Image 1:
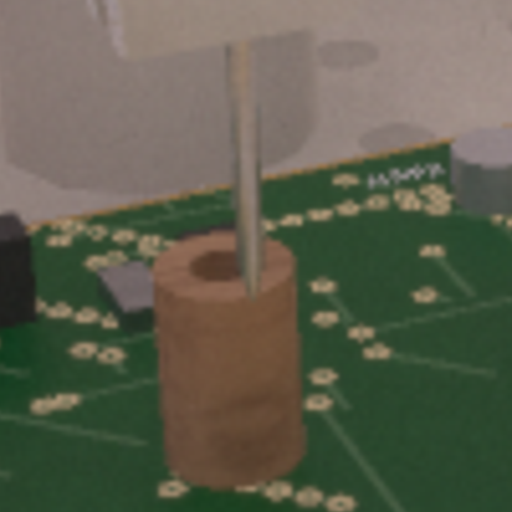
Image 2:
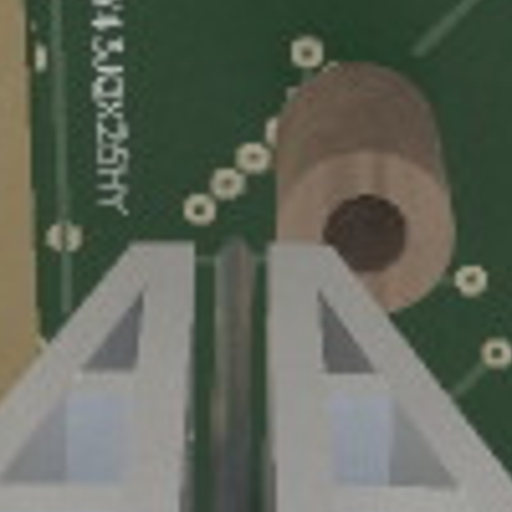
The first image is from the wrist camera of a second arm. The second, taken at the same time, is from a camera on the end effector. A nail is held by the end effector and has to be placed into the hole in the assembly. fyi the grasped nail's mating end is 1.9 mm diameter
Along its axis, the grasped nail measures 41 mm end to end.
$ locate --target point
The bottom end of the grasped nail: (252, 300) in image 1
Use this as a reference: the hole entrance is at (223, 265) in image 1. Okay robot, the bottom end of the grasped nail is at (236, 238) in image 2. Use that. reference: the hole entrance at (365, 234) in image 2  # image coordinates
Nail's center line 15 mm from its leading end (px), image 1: (242, 100)
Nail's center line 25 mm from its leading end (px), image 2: (230, 449)
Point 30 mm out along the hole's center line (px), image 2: (392, 489)
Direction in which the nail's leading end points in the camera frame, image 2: [-0.02, -0.29, 0.96]
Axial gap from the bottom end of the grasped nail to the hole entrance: 0.9 mm
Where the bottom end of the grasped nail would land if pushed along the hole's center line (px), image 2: (236, 232)
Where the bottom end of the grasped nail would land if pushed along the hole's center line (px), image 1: (253, 311)
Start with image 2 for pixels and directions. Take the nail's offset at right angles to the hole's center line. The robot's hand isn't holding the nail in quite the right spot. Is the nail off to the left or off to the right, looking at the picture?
It's off to the left.
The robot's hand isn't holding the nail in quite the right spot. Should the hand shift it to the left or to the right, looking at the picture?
It should shift it to the right.
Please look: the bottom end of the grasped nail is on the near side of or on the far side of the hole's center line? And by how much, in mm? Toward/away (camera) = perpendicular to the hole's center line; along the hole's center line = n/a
Near side, 0.5 mm
